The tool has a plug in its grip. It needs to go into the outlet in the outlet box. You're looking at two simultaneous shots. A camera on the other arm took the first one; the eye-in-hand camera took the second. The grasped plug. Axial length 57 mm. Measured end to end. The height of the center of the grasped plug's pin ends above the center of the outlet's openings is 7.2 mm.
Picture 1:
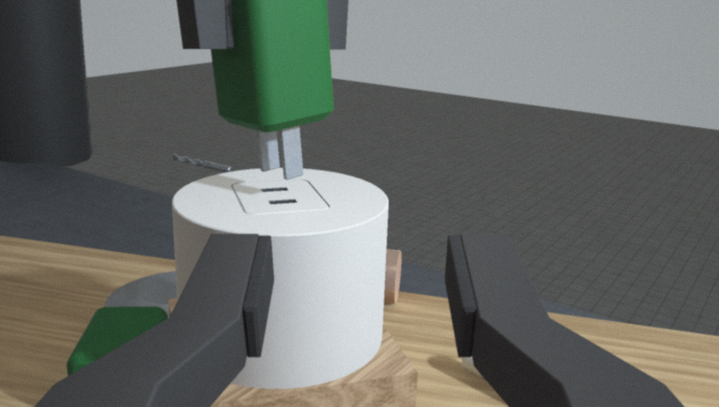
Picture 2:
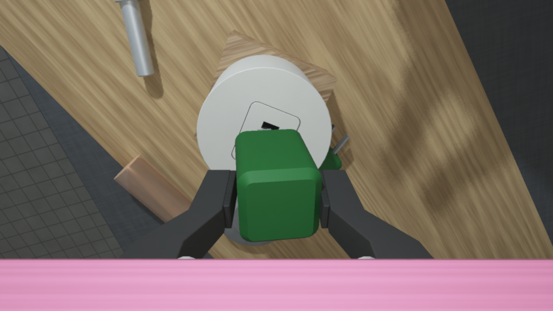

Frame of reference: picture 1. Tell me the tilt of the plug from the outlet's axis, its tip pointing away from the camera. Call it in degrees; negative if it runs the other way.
+1
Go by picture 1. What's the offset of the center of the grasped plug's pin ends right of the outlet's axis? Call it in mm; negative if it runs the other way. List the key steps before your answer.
Tip at (281, 173), outlet at (278, 195)
Gap along the axis ≈ 7.2 mm
Pushed straight in, it lands at (281, 195)
Its miss has a component of 3.2 px right
Scale that way ≈ 3.2 px/mm
Offset = 3.2 / 3.2 = 1.0 mm
Answer: +1.0
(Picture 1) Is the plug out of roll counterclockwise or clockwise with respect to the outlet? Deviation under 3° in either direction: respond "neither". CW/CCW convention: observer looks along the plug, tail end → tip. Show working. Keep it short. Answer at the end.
Across its tip, its midline runs from (273, 175) to (290, 171)
Matched to the outlet, that would run from (271, 175) to (291, 172)
So it's rolled about 23° counterclockwise
Answer: Counterclockwise
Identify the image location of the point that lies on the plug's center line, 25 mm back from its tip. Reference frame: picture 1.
(274, 93)
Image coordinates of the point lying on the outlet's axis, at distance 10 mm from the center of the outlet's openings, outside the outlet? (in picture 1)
(278, 164)
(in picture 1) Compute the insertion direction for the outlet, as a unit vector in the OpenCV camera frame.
[-0.03, 0.95, 0.32]
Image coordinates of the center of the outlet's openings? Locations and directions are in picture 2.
(265, 138)
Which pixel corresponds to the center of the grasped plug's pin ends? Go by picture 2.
(264, 142)
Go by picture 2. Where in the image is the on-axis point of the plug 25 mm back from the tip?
(270, 166)
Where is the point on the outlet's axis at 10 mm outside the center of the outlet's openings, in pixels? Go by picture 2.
(265, 146)
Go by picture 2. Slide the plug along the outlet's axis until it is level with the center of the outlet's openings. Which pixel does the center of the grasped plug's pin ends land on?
(264, 137)
